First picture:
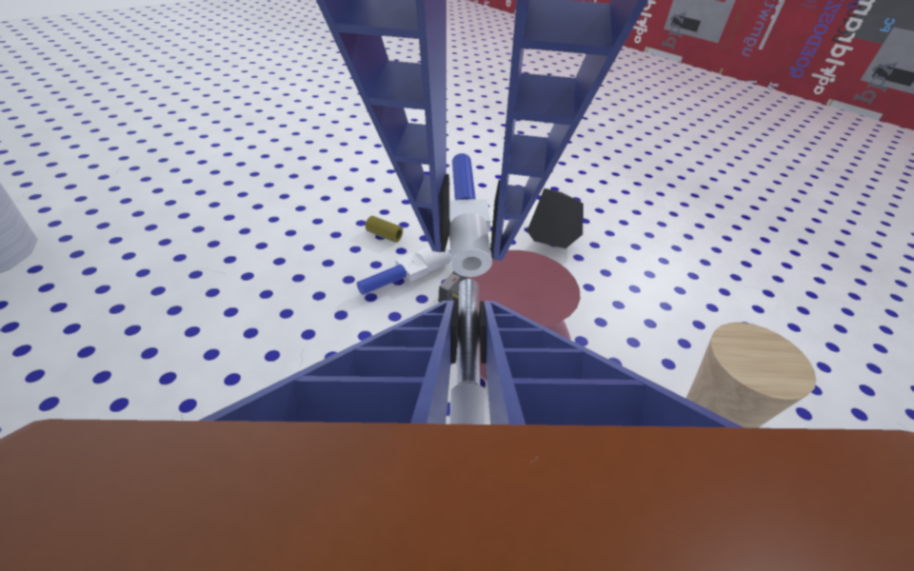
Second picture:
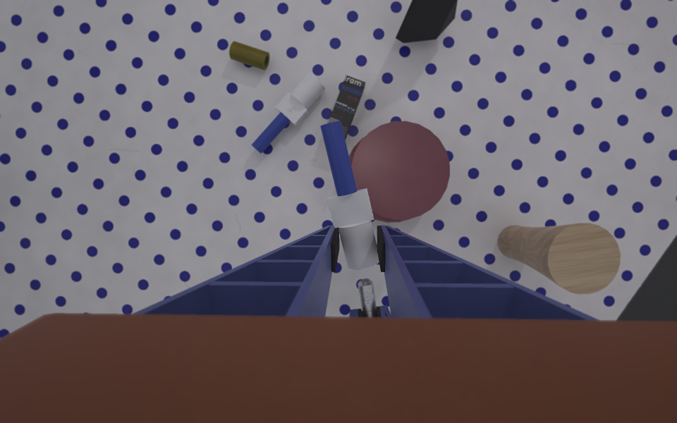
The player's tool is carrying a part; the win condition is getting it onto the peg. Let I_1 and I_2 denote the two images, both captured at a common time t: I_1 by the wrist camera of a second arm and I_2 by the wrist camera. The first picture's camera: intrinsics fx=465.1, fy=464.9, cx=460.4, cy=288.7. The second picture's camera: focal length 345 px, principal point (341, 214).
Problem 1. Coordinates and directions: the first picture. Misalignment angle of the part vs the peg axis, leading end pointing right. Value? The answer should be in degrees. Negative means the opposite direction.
4
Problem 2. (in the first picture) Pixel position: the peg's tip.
(469, 282)
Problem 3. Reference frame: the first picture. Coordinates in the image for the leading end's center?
(471, 263)
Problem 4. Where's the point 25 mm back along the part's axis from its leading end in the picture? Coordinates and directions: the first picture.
(467, 222)
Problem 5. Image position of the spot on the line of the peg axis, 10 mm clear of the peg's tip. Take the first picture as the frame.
(469, 263)
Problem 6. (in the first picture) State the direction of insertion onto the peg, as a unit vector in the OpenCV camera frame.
[-0.02, 0.78, -0.63]
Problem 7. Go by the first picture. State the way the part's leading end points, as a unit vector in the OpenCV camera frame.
[0.06, 0.77, -0.64]
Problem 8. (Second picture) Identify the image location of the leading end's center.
(363, 263)
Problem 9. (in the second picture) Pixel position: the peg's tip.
(364, 280)
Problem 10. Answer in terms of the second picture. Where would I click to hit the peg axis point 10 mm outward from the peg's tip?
(361, 261)
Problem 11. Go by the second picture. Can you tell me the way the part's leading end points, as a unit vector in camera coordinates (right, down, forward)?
[0.23, 0.96, 0.16]
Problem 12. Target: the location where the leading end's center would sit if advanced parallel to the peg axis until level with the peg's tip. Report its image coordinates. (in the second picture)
(366, 280)
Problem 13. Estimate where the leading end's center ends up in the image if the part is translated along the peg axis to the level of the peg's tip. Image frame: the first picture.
(471, 281)
